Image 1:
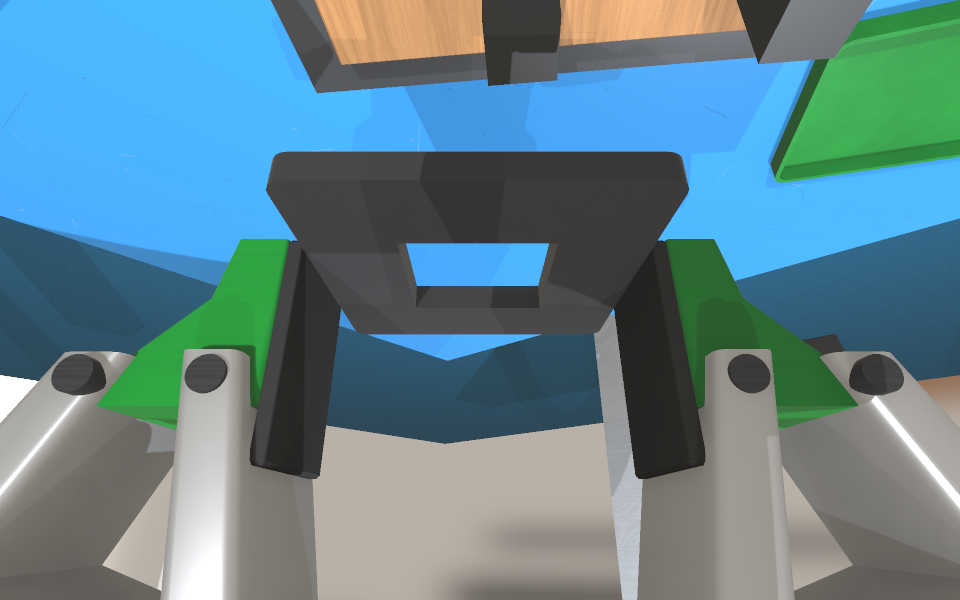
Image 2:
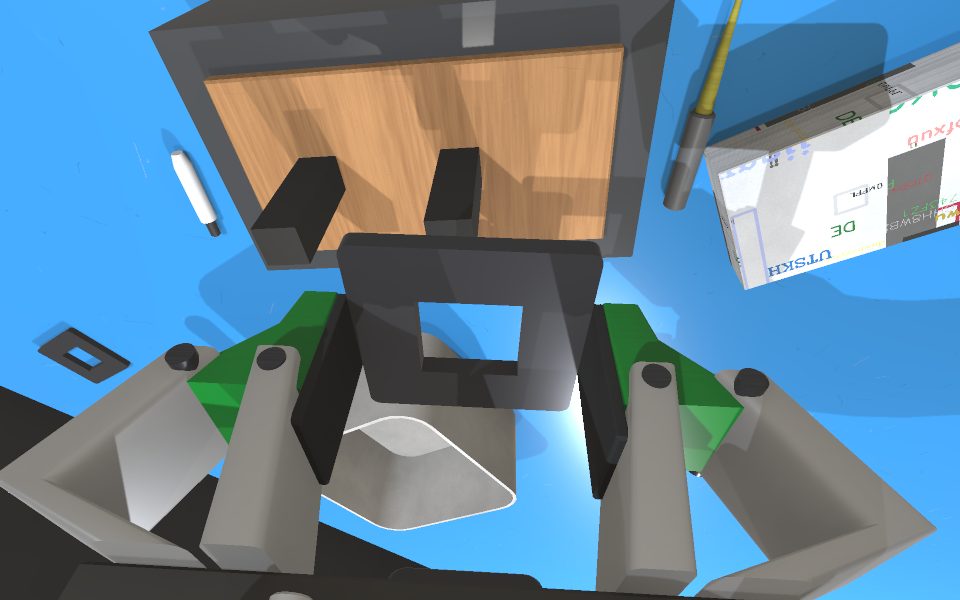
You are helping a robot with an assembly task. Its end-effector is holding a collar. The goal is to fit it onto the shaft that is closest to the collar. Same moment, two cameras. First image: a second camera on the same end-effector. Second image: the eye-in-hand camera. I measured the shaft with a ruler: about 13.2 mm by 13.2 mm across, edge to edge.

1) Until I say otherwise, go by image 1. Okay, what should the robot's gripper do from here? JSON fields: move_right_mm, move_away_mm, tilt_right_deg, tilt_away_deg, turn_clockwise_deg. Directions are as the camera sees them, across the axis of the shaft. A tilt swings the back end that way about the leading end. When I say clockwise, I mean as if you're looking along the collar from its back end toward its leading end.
{"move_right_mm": 8.3, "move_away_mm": -5.2, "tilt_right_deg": 0, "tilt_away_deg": 0, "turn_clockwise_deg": -6}
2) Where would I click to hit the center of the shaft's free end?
(522,52)
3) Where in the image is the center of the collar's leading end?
(477,255)
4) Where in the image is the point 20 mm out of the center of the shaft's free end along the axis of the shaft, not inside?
(526,138)
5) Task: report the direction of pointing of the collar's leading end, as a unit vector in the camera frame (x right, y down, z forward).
[0.00, -0.91, 0.41]
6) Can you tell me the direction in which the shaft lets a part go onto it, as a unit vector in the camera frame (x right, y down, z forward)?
[0.00, -0.91, 0.41]
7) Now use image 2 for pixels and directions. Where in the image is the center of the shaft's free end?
(450,240)
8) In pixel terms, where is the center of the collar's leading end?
(470,326)
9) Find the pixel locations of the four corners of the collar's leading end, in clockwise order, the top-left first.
(340,230), (602,240), (566,396), (375,388)
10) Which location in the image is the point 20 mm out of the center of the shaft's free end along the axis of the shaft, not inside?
(443,287)
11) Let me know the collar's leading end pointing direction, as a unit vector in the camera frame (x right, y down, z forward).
[0.05, -0.69, 0.73]
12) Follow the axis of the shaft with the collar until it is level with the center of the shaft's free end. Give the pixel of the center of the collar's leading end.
(478,224)
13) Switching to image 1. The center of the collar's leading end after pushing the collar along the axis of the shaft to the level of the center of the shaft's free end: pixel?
(477,79)
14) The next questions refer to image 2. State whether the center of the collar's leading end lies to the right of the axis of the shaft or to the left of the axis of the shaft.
right
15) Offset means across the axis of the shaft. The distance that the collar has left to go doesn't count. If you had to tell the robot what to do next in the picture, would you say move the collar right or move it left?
I'd say move it left.
